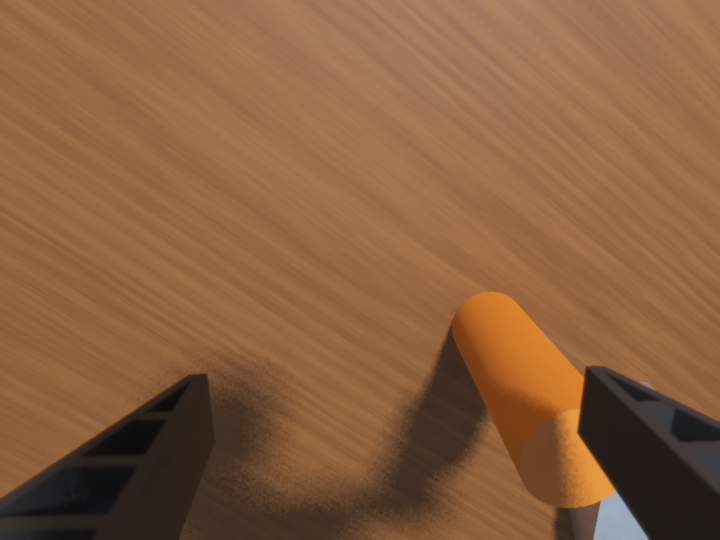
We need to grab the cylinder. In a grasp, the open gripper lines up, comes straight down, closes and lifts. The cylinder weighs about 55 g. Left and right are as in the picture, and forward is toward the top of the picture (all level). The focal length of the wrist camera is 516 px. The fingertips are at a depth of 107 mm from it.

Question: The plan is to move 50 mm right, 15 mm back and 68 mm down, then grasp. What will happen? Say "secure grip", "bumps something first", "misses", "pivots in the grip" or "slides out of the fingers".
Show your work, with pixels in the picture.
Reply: Open fingertips: (409, 334) and (630, 329)
Their height above the table: 34 mm
Way in: clear.
The fingers overlap it by 52 mm from their tips.
Width at the pads: 29 mm
Once gripped, the pads press on it about 15° from head-on.
Weight: about 55 g
Center of mass: (521, 376), 11 mm horizontally from the middle of where it's gripped
The pads can hold that.
Answer: secure grip

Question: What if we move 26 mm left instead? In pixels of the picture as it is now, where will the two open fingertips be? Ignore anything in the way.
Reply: (84, 410) and (458, 402)

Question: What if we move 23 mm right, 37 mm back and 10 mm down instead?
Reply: (326, 516) and (634, 507)

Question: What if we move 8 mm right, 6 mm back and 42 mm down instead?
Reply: (276, 345) and (541, 340)

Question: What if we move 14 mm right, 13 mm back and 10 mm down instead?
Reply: (286, 431) and (613, 423)

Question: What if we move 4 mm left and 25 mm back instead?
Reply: (202, 506) and (549, 497)

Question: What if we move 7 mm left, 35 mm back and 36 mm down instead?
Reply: (229, 446) and (490, 440)
